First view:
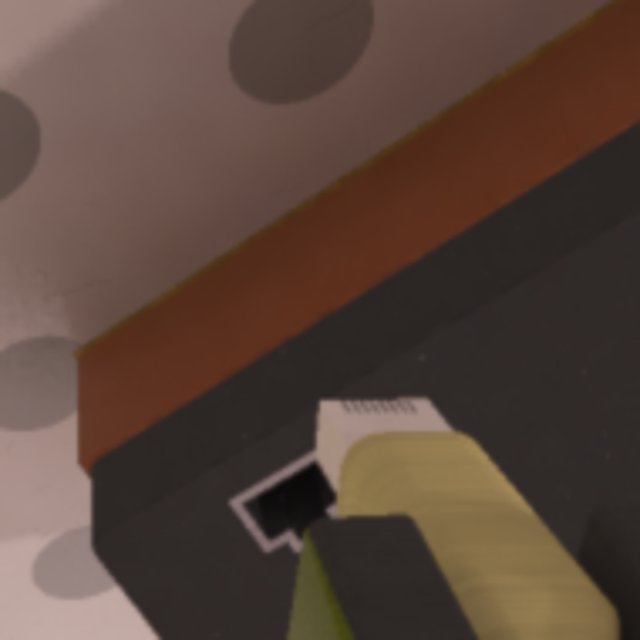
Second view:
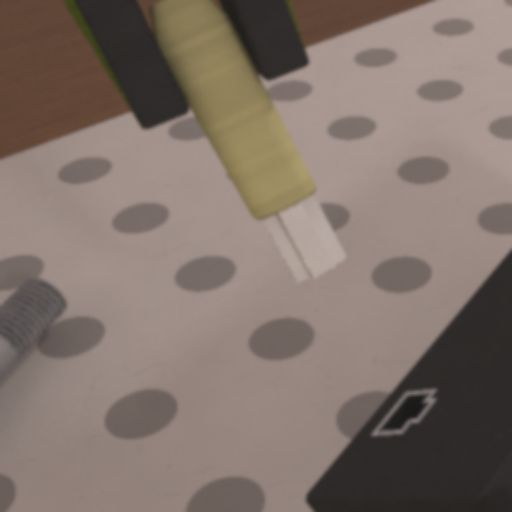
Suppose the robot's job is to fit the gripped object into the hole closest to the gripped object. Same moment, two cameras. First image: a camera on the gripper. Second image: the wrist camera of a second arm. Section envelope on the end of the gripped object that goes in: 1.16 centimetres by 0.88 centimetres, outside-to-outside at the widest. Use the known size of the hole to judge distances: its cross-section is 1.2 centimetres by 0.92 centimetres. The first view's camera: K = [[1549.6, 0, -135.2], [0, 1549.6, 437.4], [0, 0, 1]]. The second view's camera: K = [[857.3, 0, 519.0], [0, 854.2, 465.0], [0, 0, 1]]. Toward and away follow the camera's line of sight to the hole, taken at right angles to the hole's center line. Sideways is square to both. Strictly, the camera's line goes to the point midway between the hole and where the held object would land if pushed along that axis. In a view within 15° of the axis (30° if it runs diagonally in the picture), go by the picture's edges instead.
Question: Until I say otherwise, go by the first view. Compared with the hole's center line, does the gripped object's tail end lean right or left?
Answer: Right
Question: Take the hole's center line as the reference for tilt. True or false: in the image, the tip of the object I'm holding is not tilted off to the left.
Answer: False
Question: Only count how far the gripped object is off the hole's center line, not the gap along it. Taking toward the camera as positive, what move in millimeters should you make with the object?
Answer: -19.1 mm
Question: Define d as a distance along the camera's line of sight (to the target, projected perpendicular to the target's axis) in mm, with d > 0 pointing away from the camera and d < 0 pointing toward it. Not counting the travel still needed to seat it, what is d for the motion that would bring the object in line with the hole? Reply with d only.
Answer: 19.1
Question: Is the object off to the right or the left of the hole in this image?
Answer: The right
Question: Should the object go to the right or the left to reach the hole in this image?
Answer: The left
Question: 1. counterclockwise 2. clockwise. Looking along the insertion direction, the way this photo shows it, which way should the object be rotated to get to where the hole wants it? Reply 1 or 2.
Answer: 1
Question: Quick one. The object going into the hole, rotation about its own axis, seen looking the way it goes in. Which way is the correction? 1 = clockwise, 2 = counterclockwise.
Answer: 2
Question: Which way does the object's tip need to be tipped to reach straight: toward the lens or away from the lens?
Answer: Away from the lens, by 2°.
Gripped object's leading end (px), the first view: (370, 427)
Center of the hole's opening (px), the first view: (294, 500)
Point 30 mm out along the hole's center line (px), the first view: (327, 607)
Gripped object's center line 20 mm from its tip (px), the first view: (422, 502)
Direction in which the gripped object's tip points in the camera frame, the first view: [0.04, -0.38, 0.92]
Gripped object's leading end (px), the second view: (320, 268)
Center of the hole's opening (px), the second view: (404, 412)
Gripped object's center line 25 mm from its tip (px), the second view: (260, 157)
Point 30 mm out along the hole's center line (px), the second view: (325, 293)
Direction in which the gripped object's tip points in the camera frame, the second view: [0.36, 0.77, 0.52]
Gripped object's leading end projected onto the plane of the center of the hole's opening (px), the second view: (389, 374)
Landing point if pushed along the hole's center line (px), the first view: (331, 343)
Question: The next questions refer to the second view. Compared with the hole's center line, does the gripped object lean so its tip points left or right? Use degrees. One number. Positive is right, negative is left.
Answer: -5
